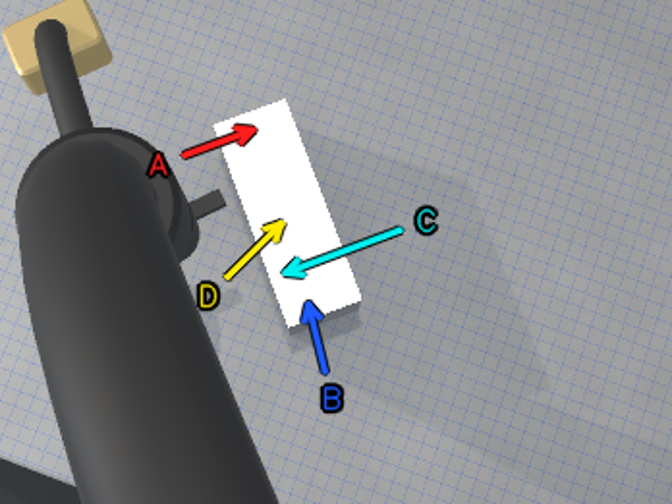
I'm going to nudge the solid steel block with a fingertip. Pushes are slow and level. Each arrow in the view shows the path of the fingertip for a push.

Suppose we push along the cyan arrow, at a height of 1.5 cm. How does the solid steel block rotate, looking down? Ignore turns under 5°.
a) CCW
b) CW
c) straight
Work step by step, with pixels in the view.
The push goes from (400, 230) to (285, 272).
In the view, it goes mostly left.
The center of mass is at (287, 219). Projected to the push's height, it's at (288, 223).
The push's line passes below the center of mass.
Pushing left, below the center of mass, turns it clockwise.
Answer: b
